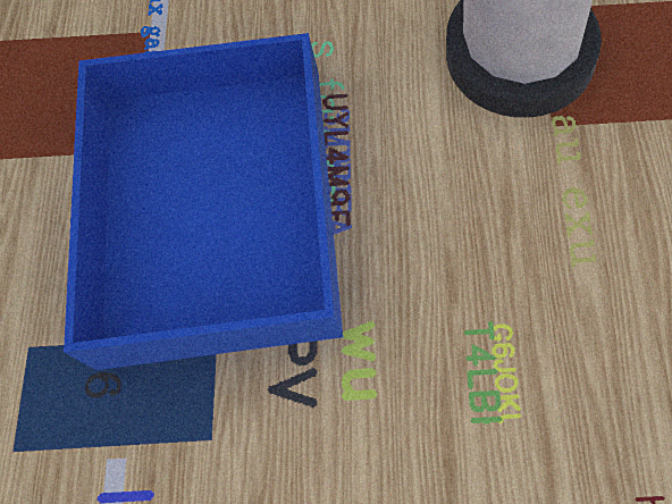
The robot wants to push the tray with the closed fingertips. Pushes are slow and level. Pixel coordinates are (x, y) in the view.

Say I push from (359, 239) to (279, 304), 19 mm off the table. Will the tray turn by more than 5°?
Yes.
